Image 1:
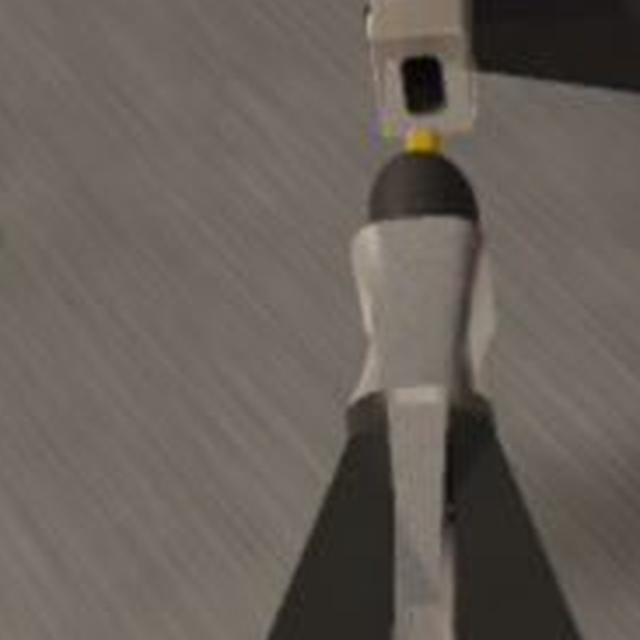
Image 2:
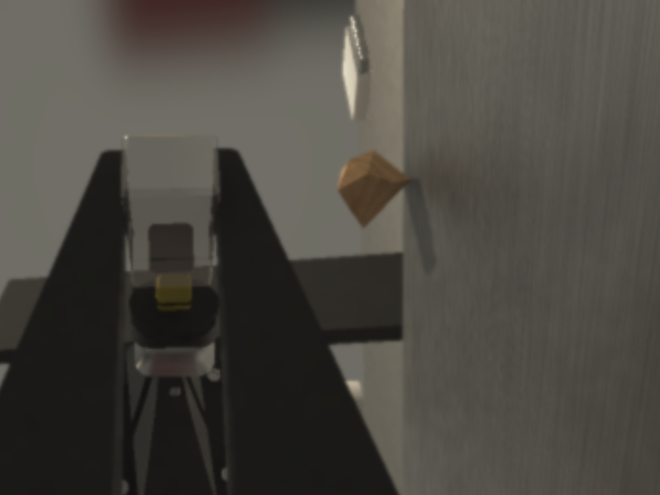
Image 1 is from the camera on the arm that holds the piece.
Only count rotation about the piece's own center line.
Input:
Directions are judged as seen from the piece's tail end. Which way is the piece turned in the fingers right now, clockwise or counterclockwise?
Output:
counterclockwise
